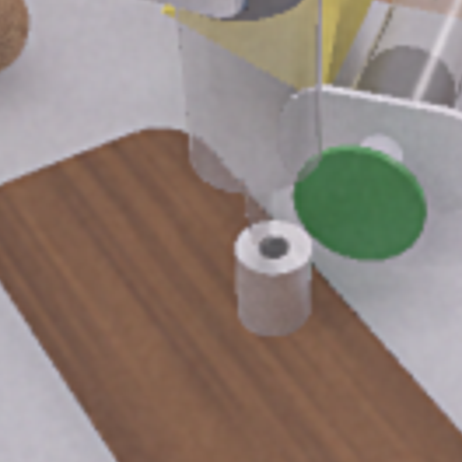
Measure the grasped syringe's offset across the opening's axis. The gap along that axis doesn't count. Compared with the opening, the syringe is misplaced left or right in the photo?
Left
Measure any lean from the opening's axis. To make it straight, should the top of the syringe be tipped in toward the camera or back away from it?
It should be tipped 2 degrees in toward the camera.
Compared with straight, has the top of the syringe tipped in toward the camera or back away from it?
It has tipped 2 degrees back away from the camera.
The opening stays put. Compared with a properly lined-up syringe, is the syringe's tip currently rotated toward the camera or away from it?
The tip is rotated 2° toward the camera.
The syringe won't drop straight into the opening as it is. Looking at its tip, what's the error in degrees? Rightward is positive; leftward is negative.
+2°
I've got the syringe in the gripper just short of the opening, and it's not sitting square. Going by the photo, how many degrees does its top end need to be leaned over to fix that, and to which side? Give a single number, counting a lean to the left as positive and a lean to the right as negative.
-2°
